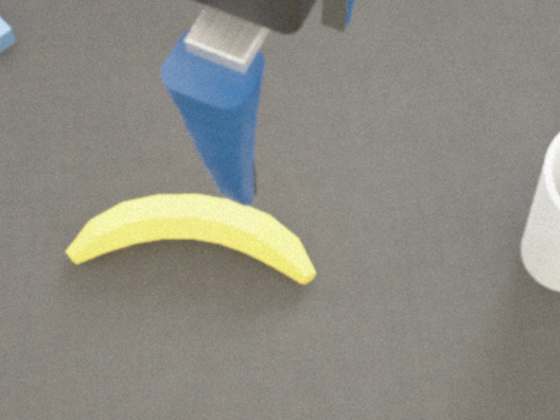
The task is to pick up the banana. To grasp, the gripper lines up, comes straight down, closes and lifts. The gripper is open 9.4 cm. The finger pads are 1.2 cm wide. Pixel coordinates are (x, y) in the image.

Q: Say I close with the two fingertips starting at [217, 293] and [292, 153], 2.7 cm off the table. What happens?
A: The fingers miss it, and close on air.
